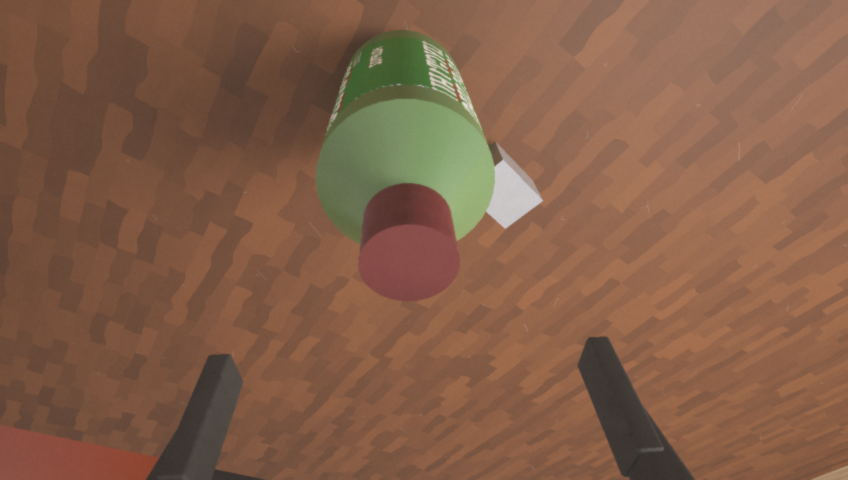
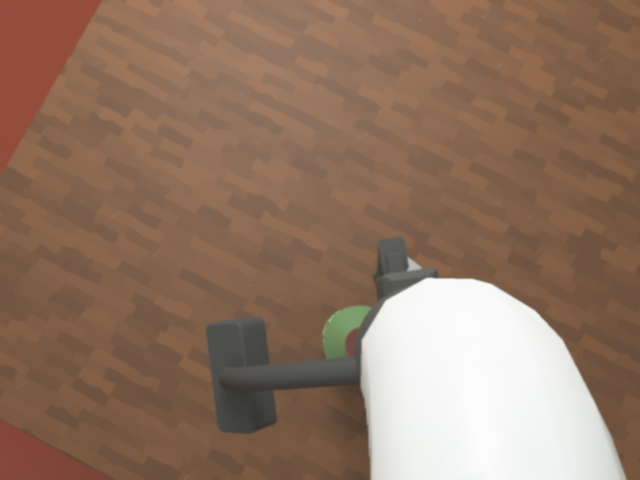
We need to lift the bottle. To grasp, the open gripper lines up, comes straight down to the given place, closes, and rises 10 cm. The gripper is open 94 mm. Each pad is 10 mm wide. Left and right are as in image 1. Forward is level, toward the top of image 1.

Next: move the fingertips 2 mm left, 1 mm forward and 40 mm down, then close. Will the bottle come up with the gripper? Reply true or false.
false

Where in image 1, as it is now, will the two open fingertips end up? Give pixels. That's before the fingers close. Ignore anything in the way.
(266, 265) and (537, 255)

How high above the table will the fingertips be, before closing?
115 mm

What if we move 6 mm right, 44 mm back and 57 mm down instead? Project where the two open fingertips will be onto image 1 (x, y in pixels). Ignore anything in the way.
(317, 315) and (527, 305)

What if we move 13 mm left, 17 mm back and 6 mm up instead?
(200, 425) and (530, 408)
